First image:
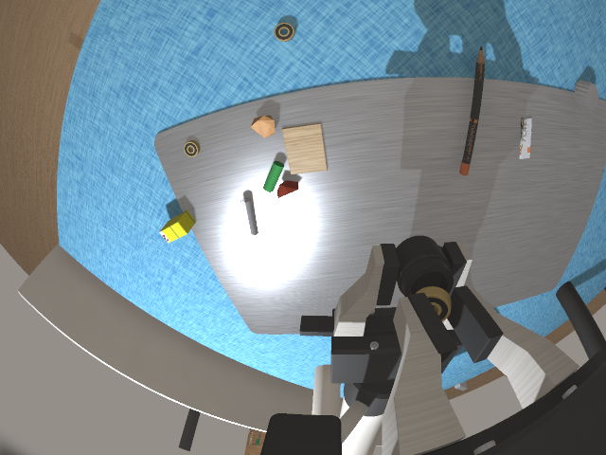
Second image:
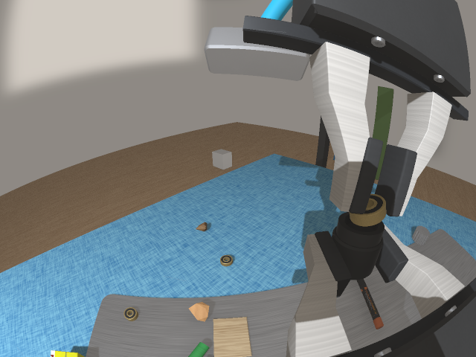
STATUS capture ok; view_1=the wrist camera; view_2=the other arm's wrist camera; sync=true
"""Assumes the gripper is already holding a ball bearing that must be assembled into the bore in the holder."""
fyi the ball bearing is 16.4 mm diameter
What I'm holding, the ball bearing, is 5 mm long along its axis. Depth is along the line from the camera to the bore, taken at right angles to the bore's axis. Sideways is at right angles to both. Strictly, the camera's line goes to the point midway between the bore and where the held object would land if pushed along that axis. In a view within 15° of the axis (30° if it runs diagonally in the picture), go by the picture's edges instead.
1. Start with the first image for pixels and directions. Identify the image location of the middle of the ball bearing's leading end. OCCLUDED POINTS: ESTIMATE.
(431, 302)
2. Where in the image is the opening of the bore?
(429, 288)
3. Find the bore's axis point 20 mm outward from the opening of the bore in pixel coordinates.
(444, 323)
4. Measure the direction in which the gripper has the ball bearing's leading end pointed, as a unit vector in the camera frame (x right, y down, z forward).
[0.45, -0.42, 0.79]
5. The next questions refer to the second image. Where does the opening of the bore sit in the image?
(361, 222)
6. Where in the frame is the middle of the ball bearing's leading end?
(368, 214)
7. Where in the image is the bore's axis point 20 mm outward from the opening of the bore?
(370, 178)
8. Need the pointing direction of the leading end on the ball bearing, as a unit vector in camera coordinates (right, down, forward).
[0.38, 0.89, 0.26]
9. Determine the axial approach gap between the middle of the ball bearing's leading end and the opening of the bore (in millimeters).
5
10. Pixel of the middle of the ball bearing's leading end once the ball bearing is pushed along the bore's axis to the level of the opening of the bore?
(365, 225)
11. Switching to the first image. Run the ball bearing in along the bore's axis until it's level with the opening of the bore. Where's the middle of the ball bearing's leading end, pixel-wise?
(428, 293)
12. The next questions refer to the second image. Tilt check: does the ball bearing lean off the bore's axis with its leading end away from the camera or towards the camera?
away
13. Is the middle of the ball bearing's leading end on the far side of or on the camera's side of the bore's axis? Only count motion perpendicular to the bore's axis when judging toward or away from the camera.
camera's side
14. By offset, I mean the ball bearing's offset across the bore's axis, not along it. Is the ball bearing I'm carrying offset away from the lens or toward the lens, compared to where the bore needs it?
It's offset toward the lens.
